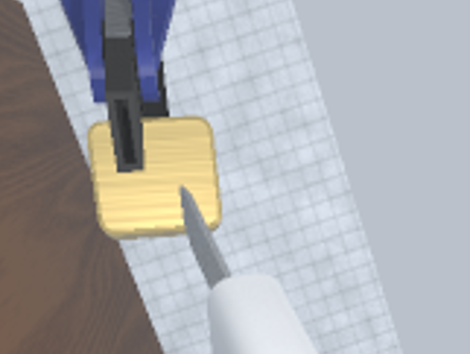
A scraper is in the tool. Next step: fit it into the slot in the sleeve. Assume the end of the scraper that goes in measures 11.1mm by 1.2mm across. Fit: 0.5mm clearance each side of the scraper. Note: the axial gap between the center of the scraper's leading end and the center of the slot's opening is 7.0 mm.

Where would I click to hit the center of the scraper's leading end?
(182, 203)

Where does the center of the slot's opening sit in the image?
(125, 133)

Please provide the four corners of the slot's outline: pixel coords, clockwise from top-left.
(114, 100), (126, 100), (135, 163), (124, 164)

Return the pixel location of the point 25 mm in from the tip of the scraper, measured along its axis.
(212, 266)

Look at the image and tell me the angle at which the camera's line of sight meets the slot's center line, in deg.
22°

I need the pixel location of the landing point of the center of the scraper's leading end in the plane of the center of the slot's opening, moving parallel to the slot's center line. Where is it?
(181, 188)

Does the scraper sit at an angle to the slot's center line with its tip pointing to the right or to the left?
Left

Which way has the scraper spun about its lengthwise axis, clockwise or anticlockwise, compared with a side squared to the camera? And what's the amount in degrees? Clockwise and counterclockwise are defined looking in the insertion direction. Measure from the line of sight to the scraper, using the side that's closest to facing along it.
Clockwise, 18°

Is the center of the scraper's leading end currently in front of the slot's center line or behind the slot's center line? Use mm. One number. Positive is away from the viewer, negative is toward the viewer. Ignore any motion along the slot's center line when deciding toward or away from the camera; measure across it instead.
11

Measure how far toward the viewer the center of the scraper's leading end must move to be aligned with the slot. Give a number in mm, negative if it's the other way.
11

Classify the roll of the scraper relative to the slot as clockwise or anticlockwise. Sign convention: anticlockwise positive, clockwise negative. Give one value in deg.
0

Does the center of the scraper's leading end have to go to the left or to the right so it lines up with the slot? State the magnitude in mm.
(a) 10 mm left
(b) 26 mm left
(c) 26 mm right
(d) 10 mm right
a
